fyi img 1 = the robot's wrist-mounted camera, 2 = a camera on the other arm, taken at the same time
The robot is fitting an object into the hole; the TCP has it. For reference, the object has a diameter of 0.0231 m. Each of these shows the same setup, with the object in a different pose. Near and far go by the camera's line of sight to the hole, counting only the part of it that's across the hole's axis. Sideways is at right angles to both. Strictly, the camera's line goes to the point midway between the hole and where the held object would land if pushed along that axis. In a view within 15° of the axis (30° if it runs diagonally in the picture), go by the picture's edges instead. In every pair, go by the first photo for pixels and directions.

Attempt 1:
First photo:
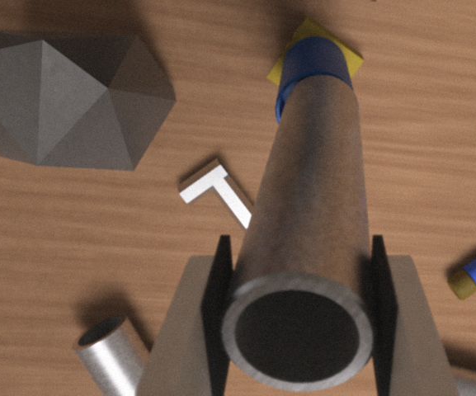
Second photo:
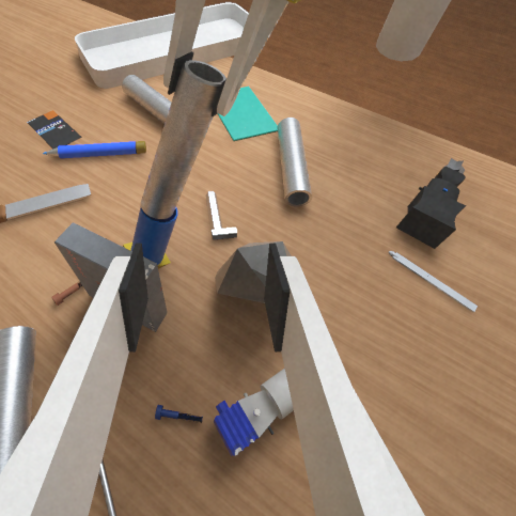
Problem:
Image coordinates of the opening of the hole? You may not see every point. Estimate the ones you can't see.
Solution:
[316, 111]

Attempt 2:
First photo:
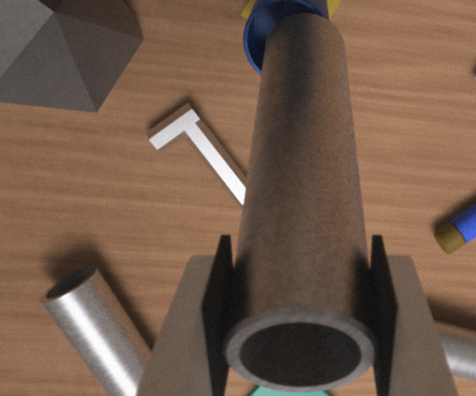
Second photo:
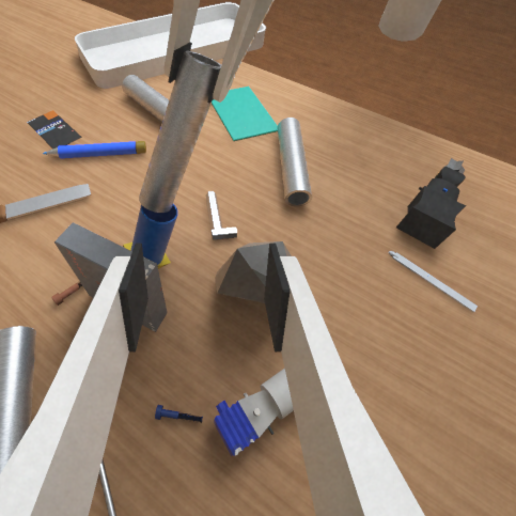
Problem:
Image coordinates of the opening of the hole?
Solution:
[287, 42]

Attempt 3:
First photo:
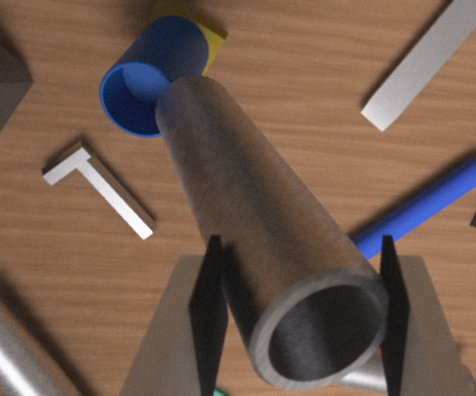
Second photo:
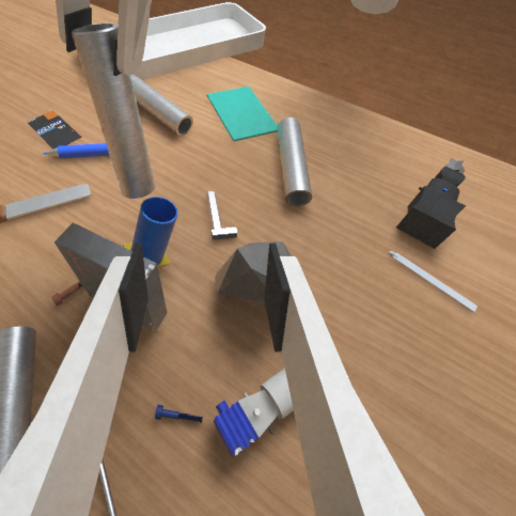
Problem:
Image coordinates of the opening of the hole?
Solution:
[141, 101]

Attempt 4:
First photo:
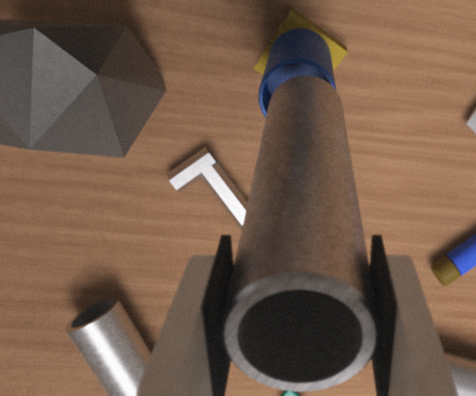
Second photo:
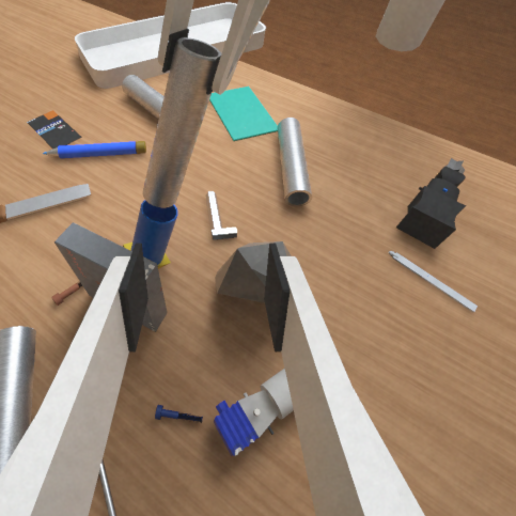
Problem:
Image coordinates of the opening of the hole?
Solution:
[297, 98]

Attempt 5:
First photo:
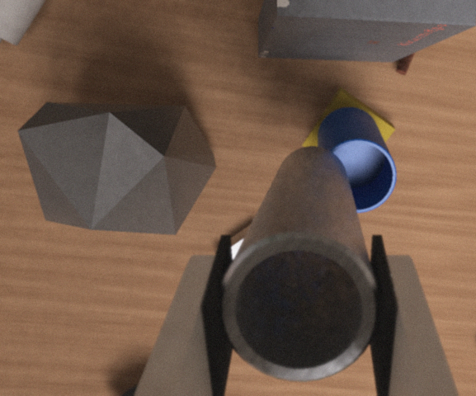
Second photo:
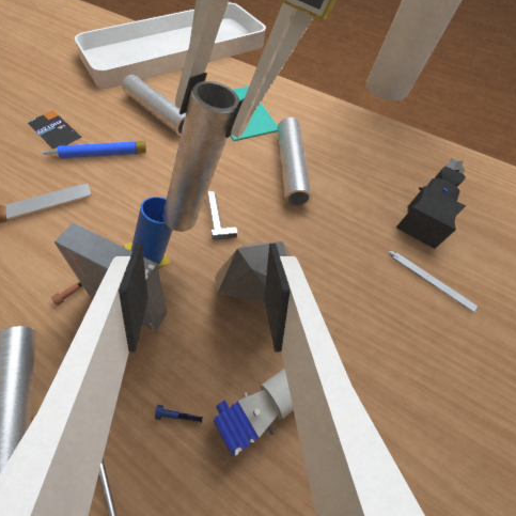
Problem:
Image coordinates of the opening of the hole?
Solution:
[357, 177]
